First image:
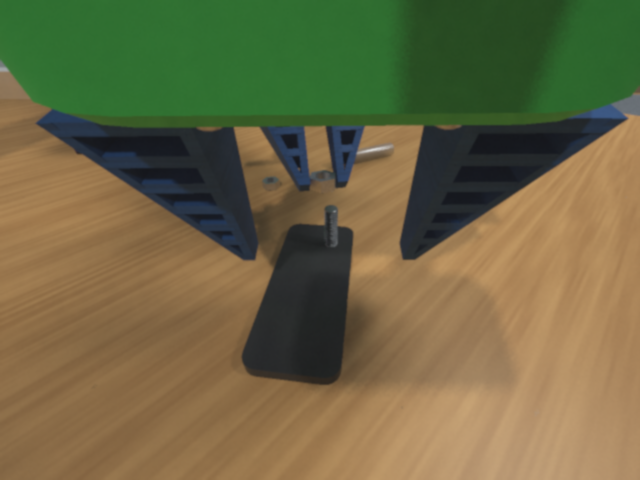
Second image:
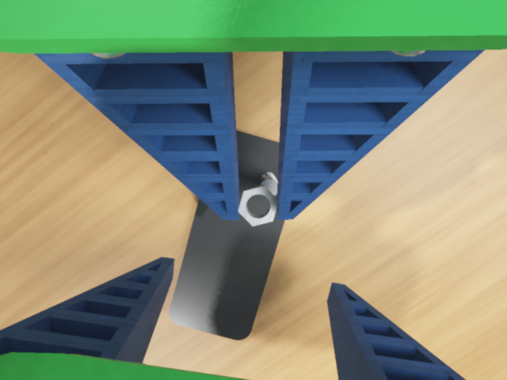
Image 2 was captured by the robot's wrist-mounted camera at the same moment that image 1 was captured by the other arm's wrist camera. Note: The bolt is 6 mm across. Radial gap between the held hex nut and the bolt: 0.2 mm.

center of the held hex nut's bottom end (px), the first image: (323, 187)
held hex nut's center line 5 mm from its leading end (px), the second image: (258, 206)
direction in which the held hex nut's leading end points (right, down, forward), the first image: [0.02, 0.81, 0.58]
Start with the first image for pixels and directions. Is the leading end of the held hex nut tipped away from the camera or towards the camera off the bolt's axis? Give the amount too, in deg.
towards, 2.9 degrees
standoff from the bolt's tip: 11.8 mm
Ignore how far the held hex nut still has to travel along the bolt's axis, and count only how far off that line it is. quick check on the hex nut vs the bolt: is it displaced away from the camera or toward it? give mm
toward the camera, 3.2 mm
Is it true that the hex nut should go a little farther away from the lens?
Yes
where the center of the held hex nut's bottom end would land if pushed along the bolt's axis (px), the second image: (258, 196)
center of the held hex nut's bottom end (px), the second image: (258, 203)
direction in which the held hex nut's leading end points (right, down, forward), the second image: [0.01, -0.10, 1.00]
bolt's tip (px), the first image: (331, 208)
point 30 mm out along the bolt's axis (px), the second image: (274, 207)
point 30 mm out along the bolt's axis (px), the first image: (330, 138)
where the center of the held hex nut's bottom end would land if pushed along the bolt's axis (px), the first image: (323, 212)
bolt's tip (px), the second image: (269, 188)
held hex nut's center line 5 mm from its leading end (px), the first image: (322, 175)
